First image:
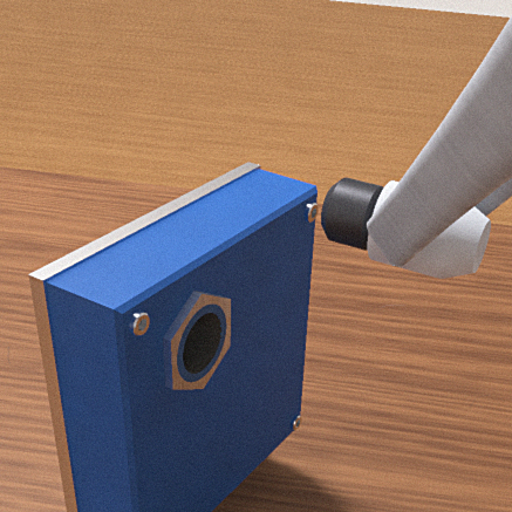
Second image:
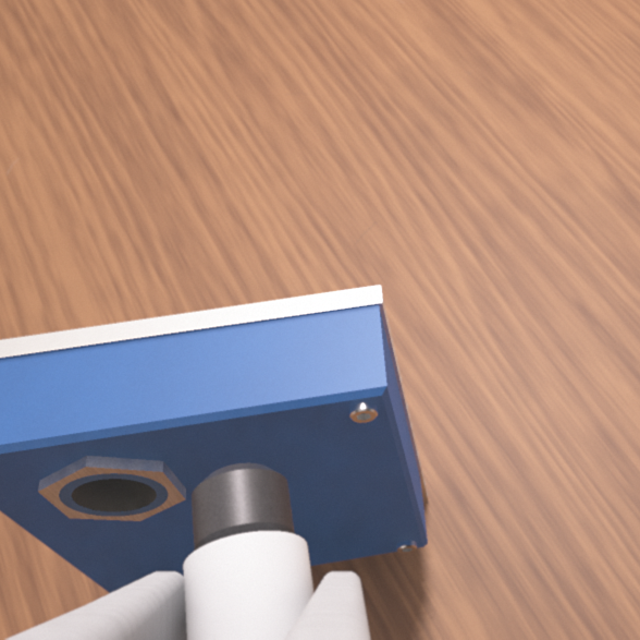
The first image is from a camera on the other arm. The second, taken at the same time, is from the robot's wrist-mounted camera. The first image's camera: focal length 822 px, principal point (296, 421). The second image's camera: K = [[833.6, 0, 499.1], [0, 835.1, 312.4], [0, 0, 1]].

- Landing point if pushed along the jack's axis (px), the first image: (279, 192)
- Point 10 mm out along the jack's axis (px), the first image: (235, 356)
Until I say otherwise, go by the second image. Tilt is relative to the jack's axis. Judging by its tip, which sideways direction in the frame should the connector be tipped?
Right
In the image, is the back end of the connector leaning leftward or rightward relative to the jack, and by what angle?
Rightward, 5°
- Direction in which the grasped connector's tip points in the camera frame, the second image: [-0.26, -0.79, 0.55]
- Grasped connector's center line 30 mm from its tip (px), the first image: (445, 237)
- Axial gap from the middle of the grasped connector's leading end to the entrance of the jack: 15 mm
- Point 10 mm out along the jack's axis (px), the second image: (109, 542)
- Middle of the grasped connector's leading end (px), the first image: (330, 207)
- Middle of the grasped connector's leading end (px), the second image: (239, 478)
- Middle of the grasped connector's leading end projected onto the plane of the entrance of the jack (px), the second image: (240, 403)
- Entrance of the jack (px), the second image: (114, 495)
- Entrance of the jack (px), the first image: (202, 343)
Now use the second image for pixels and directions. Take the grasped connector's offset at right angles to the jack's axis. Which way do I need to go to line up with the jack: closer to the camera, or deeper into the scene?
Deeper into the scene.
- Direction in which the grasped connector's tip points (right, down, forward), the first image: [-0.90, -0.32, 0.30]
